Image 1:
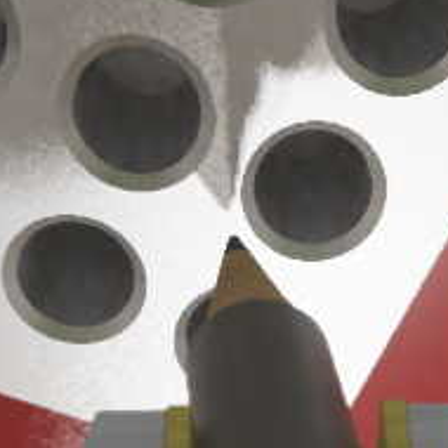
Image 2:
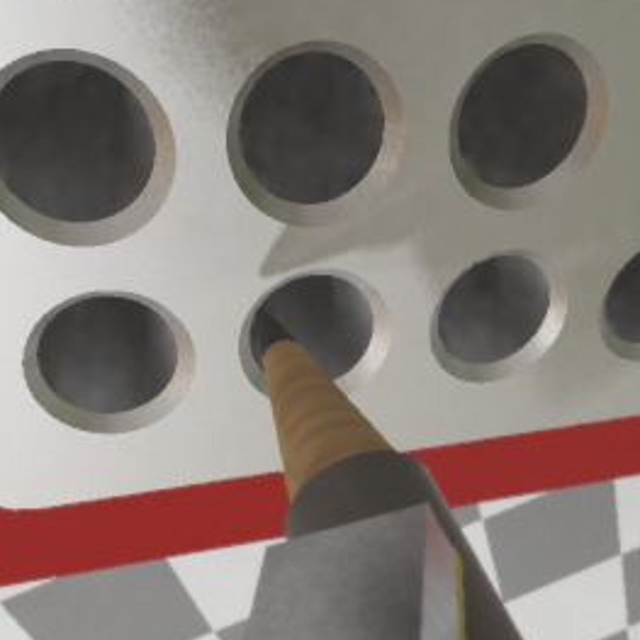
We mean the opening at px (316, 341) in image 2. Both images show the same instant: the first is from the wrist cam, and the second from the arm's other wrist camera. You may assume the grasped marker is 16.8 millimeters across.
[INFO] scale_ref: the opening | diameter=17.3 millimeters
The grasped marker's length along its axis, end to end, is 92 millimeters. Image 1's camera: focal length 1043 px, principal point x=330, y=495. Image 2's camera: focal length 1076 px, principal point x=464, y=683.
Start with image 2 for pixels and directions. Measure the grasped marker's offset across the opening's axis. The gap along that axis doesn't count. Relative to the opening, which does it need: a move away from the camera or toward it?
away
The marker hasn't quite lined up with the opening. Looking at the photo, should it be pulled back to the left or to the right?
It should be pulled back to the right.
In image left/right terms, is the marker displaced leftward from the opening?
Yes
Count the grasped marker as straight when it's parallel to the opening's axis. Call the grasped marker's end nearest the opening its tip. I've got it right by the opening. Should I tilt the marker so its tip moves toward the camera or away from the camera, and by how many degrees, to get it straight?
Tip away from the camera, 3°
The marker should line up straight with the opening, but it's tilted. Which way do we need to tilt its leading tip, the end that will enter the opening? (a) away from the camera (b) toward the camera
a
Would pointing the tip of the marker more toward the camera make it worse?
Yes
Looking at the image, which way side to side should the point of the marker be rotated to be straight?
Right
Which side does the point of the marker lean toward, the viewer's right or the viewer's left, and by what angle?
The viewer's left, 2°
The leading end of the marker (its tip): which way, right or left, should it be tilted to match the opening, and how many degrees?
Right, 2°
